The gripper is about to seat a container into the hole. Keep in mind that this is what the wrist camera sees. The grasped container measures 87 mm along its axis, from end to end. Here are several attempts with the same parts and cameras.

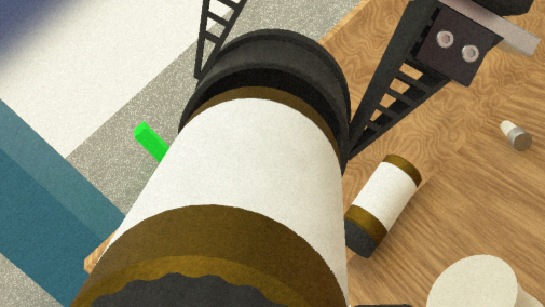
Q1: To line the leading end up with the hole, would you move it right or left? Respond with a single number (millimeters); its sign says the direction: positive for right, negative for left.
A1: 0.0
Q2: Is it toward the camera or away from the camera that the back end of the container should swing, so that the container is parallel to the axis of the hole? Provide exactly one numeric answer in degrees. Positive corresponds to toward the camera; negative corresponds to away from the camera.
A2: 0
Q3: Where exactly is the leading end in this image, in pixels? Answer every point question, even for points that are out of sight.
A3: x=258, y=163
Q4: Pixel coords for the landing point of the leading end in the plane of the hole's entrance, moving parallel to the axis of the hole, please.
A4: x=262, y=145
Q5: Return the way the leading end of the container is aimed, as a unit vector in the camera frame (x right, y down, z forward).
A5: [0.04, -0.17, 0.98]
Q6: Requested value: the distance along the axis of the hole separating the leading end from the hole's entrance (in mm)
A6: 11.4 mm

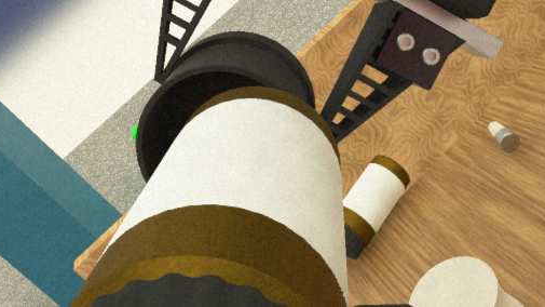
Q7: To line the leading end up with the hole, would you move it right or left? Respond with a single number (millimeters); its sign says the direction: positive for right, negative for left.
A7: -9.9
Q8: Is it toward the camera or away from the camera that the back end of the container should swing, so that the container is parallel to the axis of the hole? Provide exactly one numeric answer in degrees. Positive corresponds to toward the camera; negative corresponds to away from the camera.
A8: 0
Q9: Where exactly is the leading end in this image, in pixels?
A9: x=258, y=163
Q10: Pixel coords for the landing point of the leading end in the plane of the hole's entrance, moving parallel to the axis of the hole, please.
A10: x=262, y=147
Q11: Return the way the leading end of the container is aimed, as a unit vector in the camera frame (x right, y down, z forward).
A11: [0.04, -0.17, 0.98]
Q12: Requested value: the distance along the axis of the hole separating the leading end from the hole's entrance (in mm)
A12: 10.3 mm

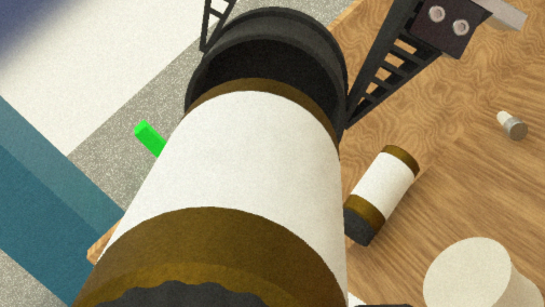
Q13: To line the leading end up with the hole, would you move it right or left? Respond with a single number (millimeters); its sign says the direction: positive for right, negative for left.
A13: -0.9
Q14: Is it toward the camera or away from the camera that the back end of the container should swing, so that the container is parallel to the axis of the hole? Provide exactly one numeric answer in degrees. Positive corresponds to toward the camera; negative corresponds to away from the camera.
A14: 2
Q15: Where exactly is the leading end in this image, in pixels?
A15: x=256, y=154
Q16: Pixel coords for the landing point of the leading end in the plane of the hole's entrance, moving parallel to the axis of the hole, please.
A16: x=265, y=122
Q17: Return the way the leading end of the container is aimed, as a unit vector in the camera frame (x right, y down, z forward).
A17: [0.04, -0.21, 0.98]
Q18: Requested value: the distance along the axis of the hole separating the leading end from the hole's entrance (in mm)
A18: 22.2 mm

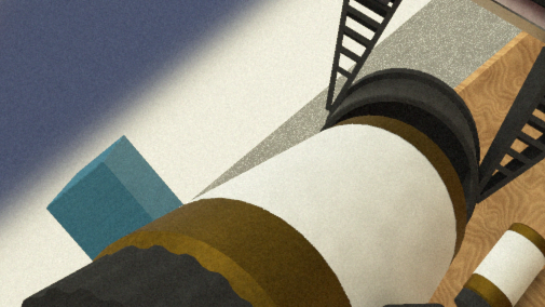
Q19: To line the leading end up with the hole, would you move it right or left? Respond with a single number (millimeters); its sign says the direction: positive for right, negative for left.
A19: 0.7
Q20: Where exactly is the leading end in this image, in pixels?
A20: x=381, y=198
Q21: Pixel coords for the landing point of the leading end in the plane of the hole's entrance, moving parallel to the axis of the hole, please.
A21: x=390, y=169
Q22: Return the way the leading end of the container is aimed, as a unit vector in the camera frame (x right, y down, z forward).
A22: [0.47, -0.06, 0.88]
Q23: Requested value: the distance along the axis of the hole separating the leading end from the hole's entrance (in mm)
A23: 21.3 mm

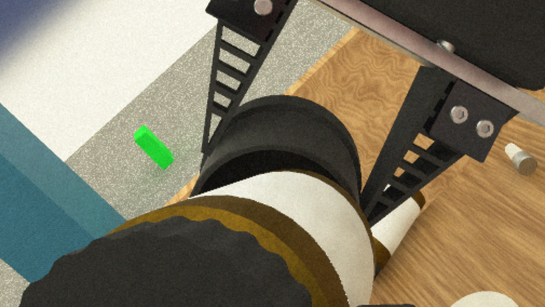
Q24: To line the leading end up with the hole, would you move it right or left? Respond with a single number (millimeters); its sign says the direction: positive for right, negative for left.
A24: -5.7
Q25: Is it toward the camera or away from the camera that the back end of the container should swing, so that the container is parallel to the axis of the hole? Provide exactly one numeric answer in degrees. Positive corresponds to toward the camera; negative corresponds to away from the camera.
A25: -19
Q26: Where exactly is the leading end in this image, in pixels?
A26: x=293, y=253
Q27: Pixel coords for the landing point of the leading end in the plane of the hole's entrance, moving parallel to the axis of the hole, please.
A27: x=294, y=235
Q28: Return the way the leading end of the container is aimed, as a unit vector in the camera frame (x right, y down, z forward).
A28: [0.17, 0.17, 0.97]
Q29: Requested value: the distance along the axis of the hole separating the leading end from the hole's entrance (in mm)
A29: 8.3 mm

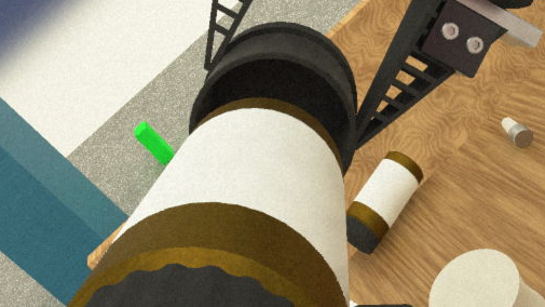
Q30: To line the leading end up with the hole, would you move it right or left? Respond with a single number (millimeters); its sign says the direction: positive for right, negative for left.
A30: 0.3
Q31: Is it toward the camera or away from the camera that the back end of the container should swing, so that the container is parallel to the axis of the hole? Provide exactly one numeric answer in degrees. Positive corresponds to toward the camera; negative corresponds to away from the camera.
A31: -3
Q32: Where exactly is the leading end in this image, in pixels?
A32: x=261, y=175
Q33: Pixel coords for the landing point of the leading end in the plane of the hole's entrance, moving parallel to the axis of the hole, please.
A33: x=267, y=150
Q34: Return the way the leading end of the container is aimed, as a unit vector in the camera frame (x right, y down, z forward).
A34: [0.06, -0.12, 0.99]
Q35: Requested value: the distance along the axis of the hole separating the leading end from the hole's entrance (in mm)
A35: 15.6 mm

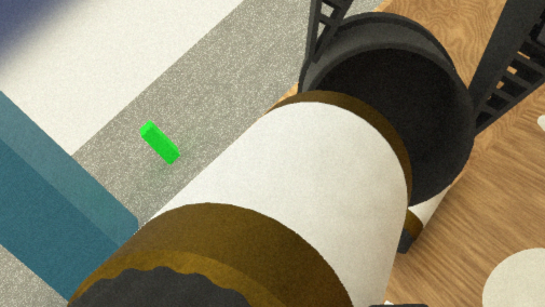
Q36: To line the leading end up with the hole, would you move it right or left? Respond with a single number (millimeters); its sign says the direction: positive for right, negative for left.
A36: 15.2
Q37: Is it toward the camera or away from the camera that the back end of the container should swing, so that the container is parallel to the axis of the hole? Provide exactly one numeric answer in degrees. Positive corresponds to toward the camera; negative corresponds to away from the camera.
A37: -2
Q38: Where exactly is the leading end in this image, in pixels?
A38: x=328, y=169
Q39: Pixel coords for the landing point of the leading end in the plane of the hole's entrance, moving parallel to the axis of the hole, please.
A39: x=328, y=149
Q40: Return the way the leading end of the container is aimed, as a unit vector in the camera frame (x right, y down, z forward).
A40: [0.29, -0.16, 0.94]
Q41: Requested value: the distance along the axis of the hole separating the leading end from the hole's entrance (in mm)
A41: 11.9 mm

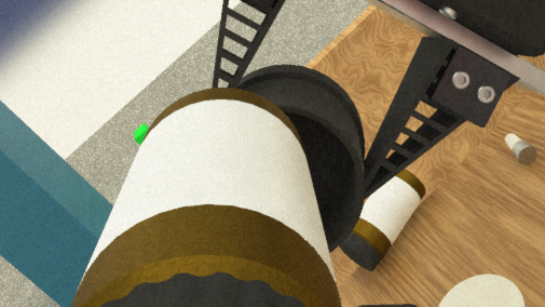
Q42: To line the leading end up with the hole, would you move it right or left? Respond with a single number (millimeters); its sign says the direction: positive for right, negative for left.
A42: 14.8
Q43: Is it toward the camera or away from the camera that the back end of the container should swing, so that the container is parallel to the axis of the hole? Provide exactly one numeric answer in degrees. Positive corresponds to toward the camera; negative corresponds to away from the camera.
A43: -2
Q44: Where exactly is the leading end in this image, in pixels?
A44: x=222, y=164
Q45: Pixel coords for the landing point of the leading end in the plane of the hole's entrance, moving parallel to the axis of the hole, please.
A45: x=228, y=149
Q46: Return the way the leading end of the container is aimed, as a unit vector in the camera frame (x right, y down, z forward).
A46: [-0.08, -0.17, 0.98]
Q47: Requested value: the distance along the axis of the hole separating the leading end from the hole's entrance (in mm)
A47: 9.6 mm
